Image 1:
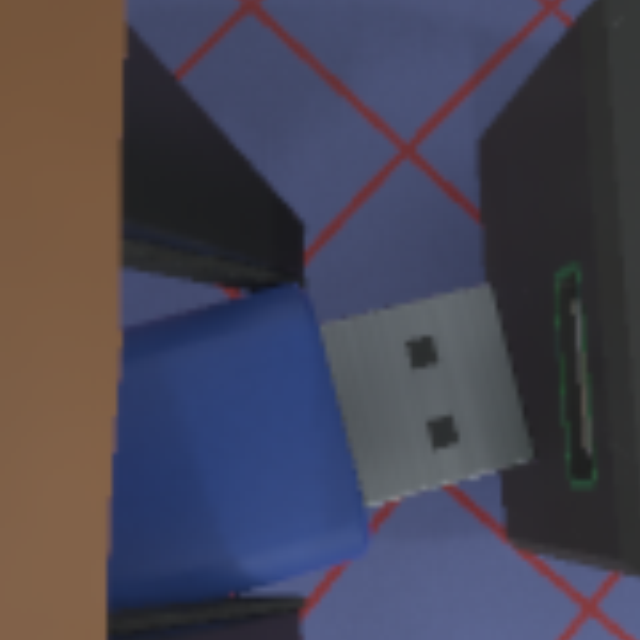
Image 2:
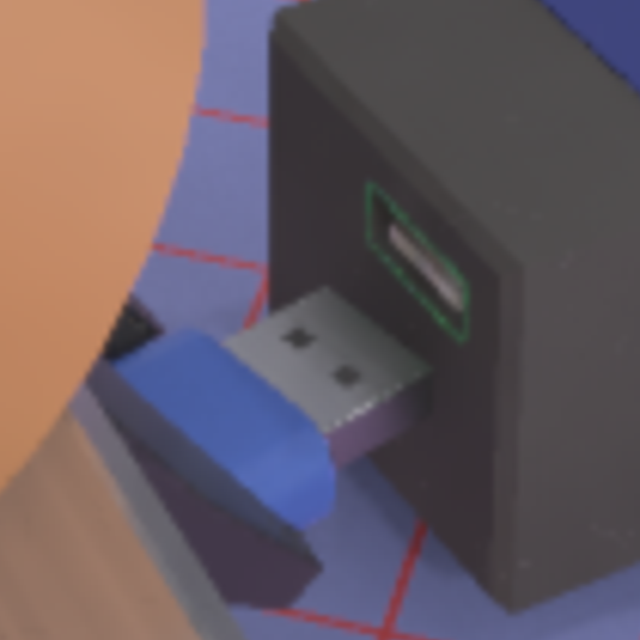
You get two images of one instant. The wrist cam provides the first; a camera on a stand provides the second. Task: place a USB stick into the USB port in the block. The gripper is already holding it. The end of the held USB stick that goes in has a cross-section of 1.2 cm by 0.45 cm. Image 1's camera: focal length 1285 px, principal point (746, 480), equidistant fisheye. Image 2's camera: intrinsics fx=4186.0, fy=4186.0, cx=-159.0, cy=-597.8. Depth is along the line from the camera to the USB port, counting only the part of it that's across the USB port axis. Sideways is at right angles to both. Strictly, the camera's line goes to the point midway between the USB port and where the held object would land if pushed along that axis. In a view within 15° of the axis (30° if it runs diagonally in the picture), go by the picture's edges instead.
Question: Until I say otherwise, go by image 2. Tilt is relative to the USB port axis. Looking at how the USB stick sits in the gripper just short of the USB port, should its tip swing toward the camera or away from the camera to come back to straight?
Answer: Its tip should swing 7.5° toward the camera.
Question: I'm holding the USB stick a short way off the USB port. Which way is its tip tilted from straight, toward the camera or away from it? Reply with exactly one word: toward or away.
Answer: away
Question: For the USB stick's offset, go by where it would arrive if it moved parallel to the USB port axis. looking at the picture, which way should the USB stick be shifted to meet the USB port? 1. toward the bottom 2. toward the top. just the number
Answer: 2
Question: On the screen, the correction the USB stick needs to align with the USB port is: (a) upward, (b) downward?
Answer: (a) upward
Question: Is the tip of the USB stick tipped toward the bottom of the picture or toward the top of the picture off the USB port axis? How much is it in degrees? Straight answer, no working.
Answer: 6.8° up
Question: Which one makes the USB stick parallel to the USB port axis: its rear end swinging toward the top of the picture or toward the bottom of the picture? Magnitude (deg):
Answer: 6.8° up
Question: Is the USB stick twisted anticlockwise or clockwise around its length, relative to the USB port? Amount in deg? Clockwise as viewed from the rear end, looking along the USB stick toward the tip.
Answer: 0.0°
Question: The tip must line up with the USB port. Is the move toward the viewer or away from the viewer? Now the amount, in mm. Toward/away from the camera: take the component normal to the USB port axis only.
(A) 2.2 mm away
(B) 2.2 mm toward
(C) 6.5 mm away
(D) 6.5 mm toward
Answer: D
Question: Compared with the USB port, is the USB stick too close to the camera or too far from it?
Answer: Too far
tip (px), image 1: (508, 373)
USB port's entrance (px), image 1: (574, 377)
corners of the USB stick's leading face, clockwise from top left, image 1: (479, 291), (493, 281), (538, 459), (522, 461)
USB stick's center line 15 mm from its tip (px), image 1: (290, 430)
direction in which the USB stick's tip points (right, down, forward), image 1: [0.88, -0.26, 0.39]
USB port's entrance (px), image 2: (415, 261)
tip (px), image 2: (380, 348)
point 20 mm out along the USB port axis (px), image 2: (176, 349)
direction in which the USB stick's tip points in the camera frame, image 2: [0.81, -0.30, 0.50]
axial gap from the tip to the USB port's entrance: 2.3 mm
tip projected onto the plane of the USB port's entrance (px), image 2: (406, 338)
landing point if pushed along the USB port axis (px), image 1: (540, 371)
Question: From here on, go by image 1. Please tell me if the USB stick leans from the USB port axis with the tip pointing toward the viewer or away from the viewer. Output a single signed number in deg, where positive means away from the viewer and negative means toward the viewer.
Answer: 1.2
